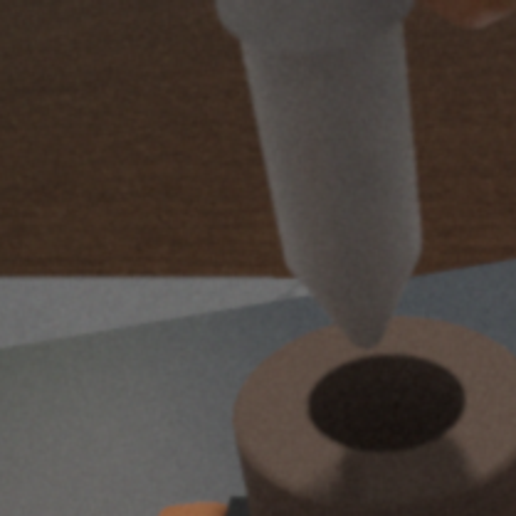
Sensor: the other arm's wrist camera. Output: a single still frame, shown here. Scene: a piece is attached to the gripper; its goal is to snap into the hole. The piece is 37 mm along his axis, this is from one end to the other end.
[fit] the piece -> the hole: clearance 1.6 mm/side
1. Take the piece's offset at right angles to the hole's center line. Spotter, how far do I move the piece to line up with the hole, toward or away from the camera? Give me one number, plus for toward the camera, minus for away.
-1.2 mm

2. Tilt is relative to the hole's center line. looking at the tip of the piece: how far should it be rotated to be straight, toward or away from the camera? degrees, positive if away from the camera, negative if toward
-8.4°

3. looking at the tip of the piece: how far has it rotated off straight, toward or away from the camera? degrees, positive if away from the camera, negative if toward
+8.4°

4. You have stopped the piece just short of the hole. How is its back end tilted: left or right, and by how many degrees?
Left, 2.2°

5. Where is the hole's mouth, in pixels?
[386, 401]

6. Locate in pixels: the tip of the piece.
[366, 338]

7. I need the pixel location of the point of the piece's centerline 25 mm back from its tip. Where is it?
[319, 16]

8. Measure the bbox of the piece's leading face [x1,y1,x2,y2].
[350, 327, 382, 349]

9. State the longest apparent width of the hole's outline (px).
159 px

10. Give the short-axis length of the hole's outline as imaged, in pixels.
98 px

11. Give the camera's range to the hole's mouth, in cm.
9.9 cm

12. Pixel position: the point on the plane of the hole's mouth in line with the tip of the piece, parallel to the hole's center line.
[373, 411]

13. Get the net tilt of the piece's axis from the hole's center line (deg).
8.7°
